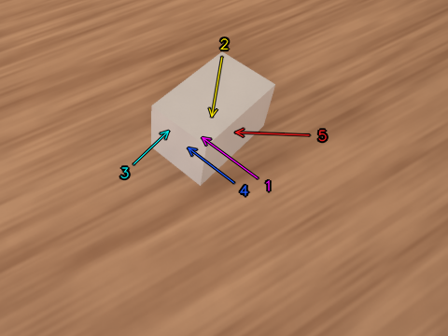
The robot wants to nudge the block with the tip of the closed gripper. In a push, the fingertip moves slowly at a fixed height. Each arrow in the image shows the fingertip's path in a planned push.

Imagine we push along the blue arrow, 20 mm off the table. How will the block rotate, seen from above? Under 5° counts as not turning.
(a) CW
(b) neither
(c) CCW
a
